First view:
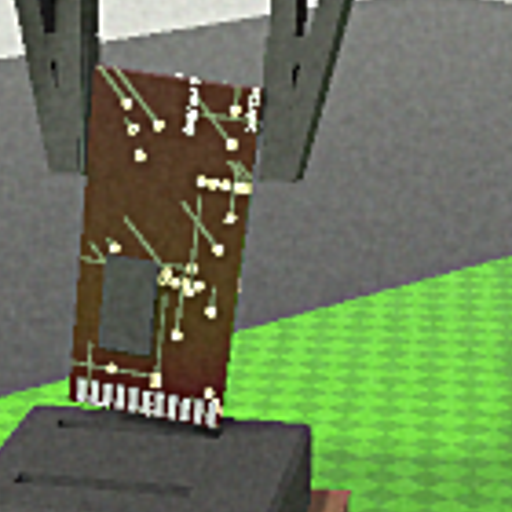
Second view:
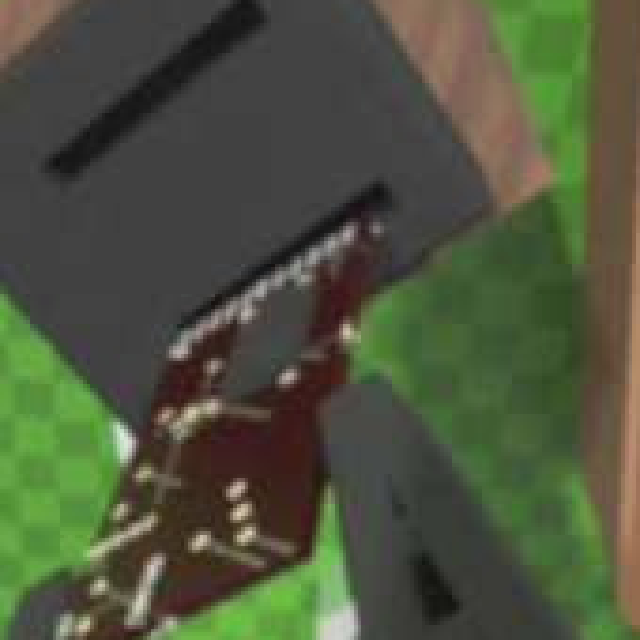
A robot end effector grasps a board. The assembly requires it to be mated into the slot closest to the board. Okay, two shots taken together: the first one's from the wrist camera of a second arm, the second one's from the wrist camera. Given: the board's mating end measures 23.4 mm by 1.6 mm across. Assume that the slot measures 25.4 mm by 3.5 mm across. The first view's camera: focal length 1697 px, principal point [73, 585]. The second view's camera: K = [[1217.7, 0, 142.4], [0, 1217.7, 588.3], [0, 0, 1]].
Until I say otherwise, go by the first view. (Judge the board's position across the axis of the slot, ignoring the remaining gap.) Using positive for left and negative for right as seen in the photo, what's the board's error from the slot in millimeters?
-0.9 mm
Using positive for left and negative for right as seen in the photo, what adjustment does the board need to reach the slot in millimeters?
+0.9 mm
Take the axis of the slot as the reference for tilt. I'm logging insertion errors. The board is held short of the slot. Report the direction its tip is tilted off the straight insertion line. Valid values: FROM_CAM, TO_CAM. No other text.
FROM_CAM
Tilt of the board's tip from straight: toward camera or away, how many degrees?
Away, 2°
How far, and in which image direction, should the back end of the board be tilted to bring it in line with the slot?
6° to the left
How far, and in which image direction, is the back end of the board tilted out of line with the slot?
6° to the right
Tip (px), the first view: [144, 413]
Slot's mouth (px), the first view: [138, 428]
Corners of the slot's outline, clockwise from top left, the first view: [61, 417], [223, 429], [218, 439], [55, 426]
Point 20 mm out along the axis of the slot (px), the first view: [135, 301]
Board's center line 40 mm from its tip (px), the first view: [171, 149]
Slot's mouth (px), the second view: [281, 269]
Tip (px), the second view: [273, 284]
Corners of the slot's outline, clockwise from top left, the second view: [172, 325], [380, 177], [401, 207], [193, 350]
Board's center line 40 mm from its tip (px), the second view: [194, 531]
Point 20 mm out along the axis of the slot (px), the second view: [272, 358]
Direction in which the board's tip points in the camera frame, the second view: [0.22, -0.64, 0.73]
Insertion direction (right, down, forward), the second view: [0.13, -0.60, 0.79]
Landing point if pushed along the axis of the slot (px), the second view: [274, 274]
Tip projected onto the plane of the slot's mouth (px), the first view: [144, 428]
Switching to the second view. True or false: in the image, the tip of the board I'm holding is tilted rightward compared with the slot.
True
